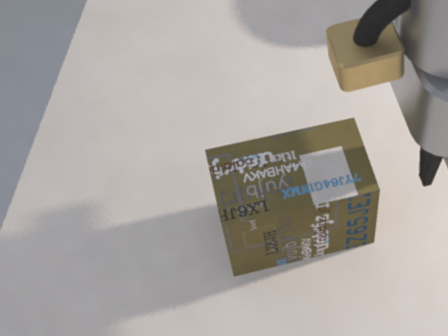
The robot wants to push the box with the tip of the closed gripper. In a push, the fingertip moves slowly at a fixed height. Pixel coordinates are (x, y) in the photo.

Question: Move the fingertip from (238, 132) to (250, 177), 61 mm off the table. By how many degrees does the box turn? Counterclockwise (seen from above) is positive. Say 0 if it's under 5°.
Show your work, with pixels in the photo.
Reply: In the photo, it goes mostly down.
The center of mass is at (293, 198). Projected to the push's height, it's at (291, 181).
The push's line passes left of the center of mass.
Pushing down, left of the center of mass, turns it counterclockwise.
Answer: 20
